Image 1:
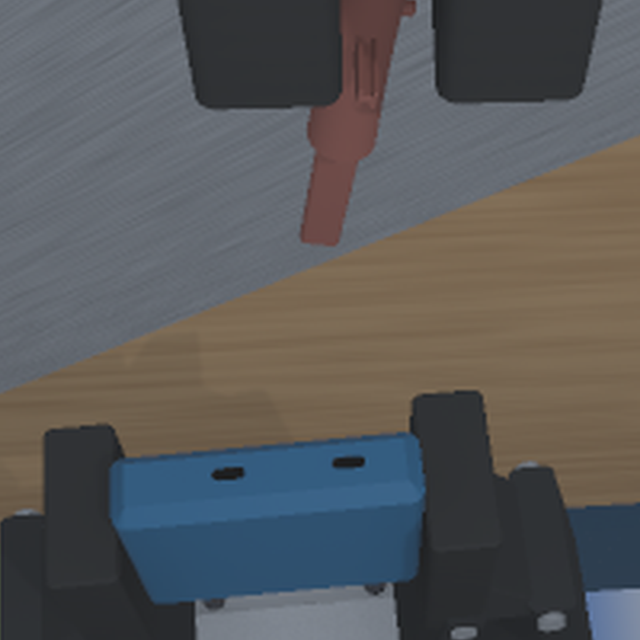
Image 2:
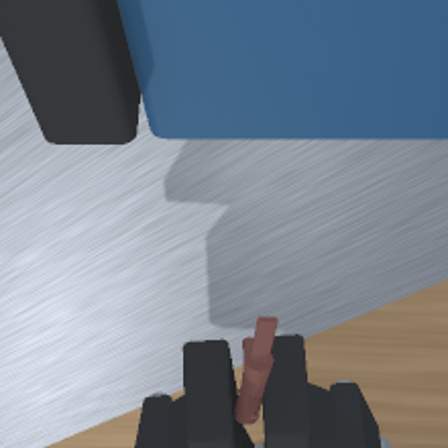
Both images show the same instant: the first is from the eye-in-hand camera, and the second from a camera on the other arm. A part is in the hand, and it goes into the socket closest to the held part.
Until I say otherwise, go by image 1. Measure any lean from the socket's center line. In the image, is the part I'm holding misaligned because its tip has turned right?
No
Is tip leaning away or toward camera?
away
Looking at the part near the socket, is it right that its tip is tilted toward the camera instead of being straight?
No
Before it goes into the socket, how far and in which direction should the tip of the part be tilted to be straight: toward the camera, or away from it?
3° toward the camera
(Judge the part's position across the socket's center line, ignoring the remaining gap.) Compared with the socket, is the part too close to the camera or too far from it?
Too close
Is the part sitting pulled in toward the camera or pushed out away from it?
Pulled in toward the camera, 0.8 mm.
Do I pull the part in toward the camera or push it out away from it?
Push it out away from the camera, 0.8 mm.
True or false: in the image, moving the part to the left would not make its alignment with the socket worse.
False
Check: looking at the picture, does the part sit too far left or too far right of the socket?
Too far left
